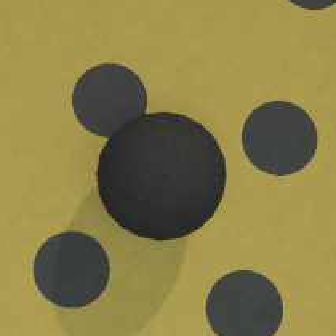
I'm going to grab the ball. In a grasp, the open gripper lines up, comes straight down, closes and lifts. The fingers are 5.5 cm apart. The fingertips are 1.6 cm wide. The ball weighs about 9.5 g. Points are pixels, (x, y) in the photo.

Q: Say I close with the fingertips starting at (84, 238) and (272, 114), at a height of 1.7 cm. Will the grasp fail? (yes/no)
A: no
